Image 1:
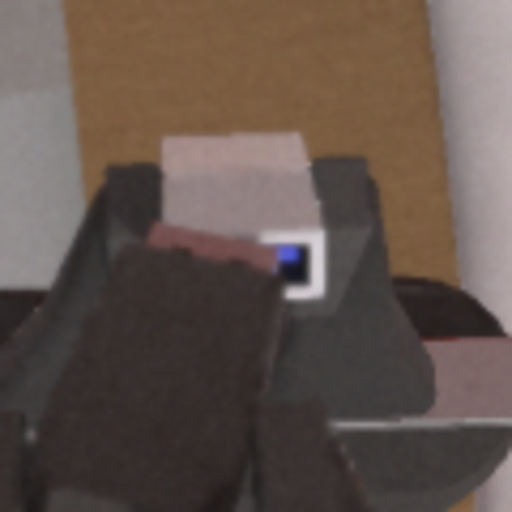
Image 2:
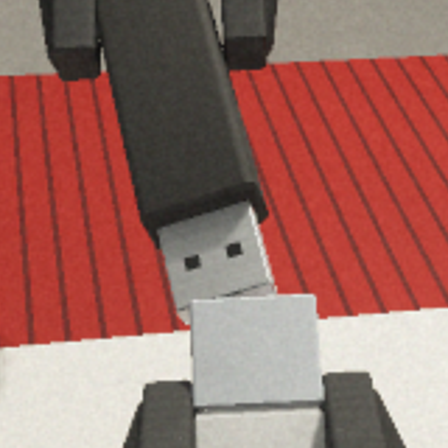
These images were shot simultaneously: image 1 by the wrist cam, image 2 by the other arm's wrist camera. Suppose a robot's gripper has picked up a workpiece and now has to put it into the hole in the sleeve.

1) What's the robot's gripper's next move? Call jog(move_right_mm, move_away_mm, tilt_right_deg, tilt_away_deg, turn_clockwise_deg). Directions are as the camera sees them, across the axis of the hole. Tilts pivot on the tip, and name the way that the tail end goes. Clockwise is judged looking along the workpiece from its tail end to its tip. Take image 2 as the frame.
jog(3.0, -2.1, 10, -5, -10)
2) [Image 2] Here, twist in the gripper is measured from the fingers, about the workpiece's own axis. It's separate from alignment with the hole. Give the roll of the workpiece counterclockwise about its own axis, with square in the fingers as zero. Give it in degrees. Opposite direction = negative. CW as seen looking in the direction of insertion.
-10.6
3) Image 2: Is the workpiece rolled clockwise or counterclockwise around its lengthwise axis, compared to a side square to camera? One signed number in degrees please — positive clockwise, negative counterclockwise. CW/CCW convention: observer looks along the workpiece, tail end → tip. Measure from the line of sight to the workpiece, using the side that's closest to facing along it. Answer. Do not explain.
6.5
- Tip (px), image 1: (213, 255)
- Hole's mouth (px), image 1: (245, 267)
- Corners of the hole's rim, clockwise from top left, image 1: (178, 246), (311, 242), (310, 288), (180, 292)
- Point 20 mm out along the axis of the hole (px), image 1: (260, 375)
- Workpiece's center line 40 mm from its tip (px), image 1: (143, 457)
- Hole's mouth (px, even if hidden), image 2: (252, 307)
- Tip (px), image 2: (227, 304)
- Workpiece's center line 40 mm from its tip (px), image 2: (162, 47)
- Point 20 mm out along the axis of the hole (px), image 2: (244, 158)
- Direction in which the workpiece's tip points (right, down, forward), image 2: [0.21, 0.84, -0.50]
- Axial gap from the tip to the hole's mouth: 1.3 mm
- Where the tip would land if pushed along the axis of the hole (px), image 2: (228, 315)
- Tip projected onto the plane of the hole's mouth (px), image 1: (212, 248)
